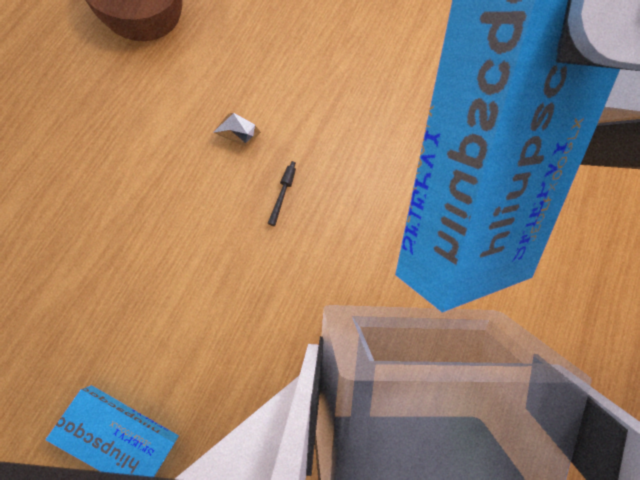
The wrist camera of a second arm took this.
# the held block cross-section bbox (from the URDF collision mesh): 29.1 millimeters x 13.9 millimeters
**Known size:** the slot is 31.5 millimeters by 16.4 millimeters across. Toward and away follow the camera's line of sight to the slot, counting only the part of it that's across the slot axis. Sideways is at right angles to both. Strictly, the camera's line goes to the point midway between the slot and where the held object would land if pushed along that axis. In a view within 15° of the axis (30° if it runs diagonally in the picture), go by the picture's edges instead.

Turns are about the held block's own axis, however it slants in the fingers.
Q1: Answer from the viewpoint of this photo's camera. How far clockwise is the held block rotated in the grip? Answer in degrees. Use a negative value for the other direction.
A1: -26
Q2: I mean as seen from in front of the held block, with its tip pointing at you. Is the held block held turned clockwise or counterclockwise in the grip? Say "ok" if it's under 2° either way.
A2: Clockwise
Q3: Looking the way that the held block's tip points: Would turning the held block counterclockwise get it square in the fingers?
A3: No
